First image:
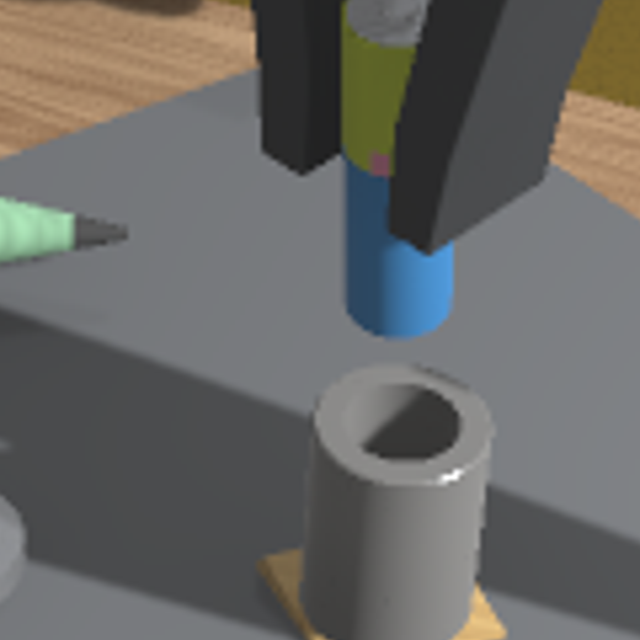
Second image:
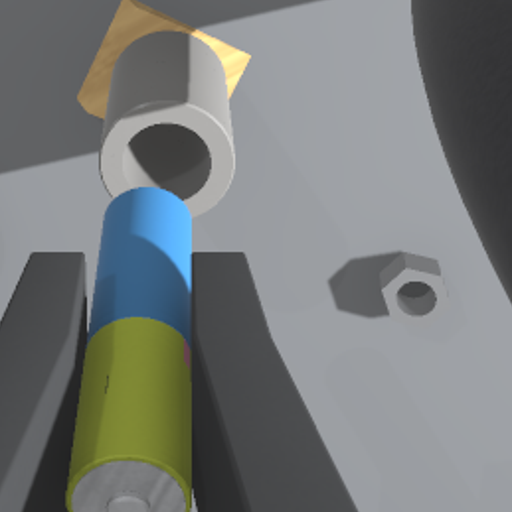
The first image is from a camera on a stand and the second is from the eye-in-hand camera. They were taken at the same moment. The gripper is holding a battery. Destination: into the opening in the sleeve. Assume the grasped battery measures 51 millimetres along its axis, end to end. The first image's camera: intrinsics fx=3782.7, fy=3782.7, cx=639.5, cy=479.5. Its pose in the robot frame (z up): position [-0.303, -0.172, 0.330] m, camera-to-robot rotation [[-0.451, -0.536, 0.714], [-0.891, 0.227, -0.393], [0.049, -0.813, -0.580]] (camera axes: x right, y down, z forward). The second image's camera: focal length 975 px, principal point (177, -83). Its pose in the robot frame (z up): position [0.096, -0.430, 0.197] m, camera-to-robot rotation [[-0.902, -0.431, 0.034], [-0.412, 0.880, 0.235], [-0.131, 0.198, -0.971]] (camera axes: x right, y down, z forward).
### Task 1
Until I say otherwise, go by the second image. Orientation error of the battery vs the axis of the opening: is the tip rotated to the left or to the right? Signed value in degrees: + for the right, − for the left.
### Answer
1
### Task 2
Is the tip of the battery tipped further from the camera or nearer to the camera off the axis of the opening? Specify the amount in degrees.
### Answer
5° nearer
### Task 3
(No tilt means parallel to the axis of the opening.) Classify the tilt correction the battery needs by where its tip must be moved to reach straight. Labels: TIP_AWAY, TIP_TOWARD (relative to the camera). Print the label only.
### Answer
TIP_AWAY
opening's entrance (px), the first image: (402, 422)
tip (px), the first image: (398, 303)
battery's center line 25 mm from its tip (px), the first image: (398, 162)
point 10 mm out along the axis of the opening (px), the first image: (407, 367)
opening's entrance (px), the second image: (166, 163)
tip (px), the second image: (147, 222)
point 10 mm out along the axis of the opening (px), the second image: (166, 193)
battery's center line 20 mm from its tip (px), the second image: (141, 312)
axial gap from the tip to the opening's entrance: 19.4 mm
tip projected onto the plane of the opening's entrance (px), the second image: (150, 162)
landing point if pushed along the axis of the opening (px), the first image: (388, 410)
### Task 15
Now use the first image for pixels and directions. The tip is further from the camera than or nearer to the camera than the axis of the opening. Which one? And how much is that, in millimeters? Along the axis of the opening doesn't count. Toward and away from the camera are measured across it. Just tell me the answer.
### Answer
2.0 mm further
